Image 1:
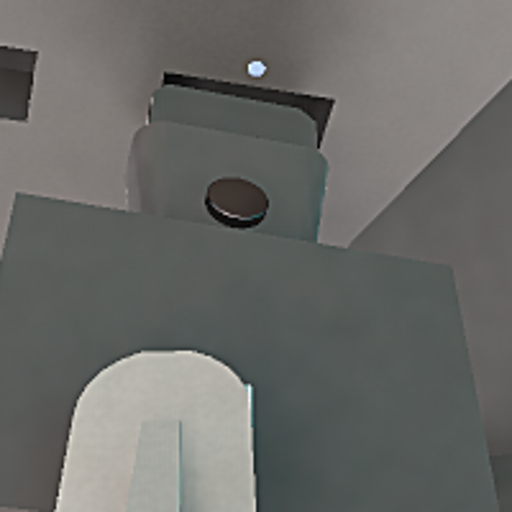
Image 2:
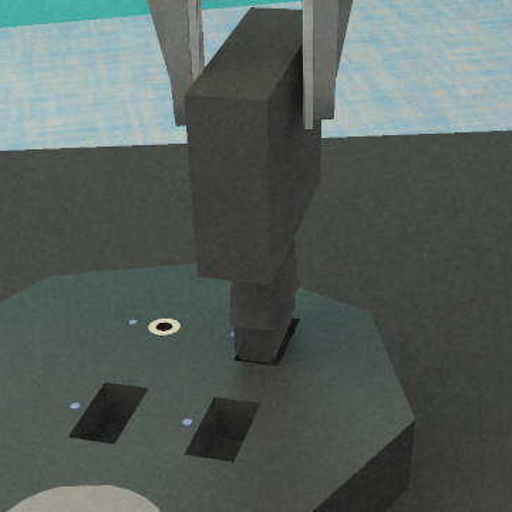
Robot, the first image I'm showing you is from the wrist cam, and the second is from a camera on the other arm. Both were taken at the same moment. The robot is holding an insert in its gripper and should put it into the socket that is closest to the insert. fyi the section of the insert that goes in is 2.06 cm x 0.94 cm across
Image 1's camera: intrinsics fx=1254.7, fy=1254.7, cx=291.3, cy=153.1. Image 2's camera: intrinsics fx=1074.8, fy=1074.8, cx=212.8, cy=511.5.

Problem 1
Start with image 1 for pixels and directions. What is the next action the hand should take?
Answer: Tilt the insert's tail end 3° right, pivoting on its tip. Move the insert 2 mm right. Then guide it straight in.
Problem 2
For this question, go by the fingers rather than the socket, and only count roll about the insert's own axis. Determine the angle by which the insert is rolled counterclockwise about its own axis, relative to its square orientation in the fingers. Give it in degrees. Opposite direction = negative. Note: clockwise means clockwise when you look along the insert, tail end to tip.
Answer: -15
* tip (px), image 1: [227, 120]
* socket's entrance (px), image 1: [241, 120]
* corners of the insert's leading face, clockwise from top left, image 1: [167, 83], [299, 108], [285, 155], [156, 132]
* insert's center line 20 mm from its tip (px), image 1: [225, 222]
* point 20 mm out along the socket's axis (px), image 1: [250, 221]
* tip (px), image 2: [265, 340]
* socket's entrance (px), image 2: [267, 339]
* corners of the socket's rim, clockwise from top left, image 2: [258, 314], [300, 318], [278, 366], [233, 360]
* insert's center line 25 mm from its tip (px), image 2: [263, 247]
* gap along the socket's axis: 1 mm
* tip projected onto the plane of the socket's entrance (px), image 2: [265, 343]
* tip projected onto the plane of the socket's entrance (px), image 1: [227, 117]
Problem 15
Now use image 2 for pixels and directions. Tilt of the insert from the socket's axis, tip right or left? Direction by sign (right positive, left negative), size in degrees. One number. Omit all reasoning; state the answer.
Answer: +1
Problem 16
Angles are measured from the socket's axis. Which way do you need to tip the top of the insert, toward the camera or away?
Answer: away
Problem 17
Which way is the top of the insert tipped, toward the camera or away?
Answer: toward
